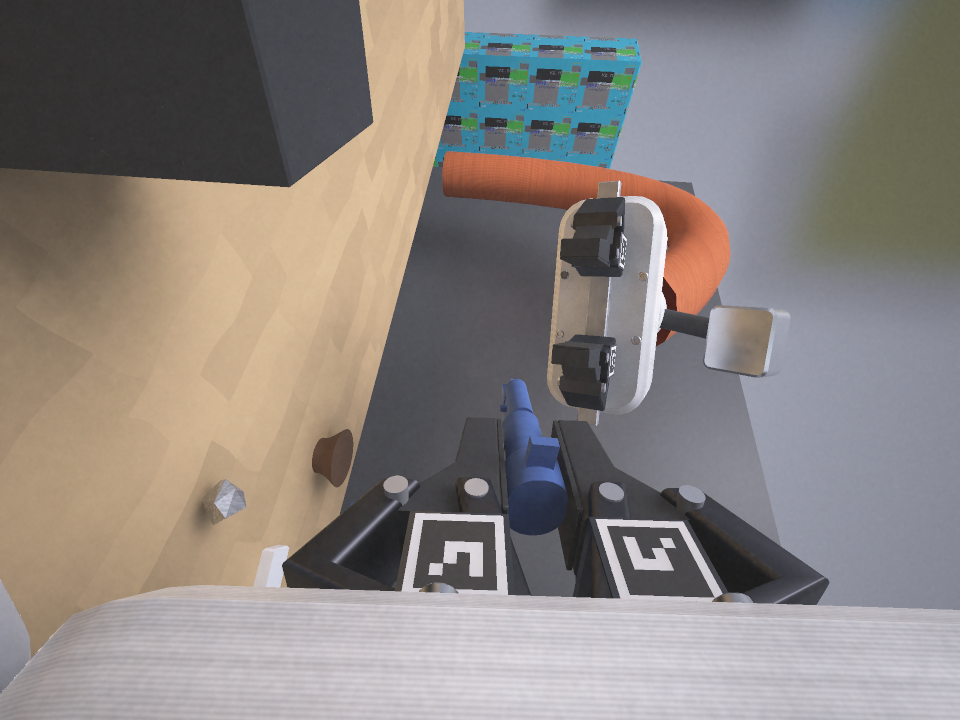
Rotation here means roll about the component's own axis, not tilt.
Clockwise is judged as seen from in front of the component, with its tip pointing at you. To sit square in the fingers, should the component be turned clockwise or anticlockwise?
clockwise
